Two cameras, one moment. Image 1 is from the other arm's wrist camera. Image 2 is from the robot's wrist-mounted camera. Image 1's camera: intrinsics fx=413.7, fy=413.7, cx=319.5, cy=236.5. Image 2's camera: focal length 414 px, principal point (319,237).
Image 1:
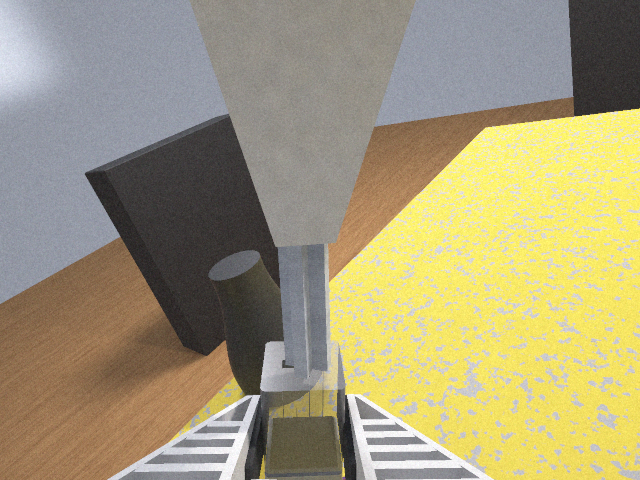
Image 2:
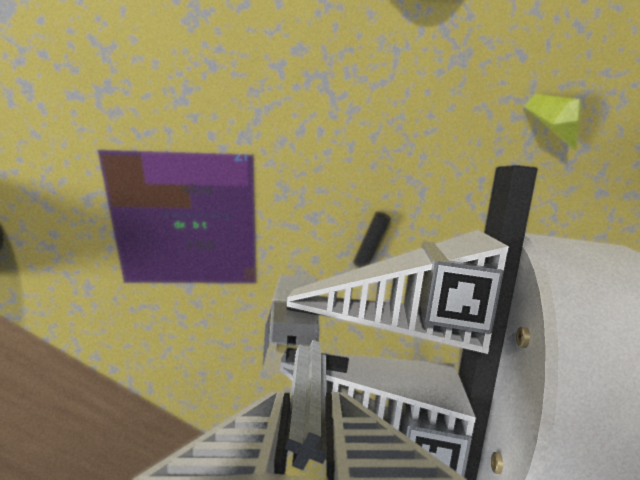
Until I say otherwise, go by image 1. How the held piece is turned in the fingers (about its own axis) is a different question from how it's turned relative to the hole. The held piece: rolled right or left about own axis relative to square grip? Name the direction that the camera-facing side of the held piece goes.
left
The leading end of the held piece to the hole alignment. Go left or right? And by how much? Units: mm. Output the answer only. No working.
1 mm left
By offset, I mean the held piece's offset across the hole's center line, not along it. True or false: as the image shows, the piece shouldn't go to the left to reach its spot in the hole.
False
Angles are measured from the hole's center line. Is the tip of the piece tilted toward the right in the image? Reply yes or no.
yes
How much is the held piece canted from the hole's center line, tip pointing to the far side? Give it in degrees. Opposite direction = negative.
-0.9
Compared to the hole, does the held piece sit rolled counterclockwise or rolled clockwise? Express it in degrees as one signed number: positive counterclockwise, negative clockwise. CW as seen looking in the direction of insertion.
-19.6
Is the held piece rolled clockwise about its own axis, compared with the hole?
yes
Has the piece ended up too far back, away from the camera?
No
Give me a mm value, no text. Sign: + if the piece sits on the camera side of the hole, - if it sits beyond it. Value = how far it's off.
6
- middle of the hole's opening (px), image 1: (302,363)
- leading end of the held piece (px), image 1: (308,364)
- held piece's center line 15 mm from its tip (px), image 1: (304,289)
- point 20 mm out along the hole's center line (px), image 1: (301,270)
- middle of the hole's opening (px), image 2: (290,349)
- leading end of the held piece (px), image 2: (310,353)
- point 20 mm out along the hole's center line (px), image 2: (286,385)
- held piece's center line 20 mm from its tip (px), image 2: (308,394)
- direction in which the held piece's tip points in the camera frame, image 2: [0.00, -0.19, 0.98]
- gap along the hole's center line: 4 mm
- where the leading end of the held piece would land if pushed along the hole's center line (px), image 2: (310,347)
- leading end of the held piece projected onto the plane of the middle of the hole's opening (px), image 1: (308,382)
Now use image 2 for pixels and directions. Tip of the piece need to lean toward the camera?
No
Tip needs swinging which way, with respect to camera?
Away from the camera.
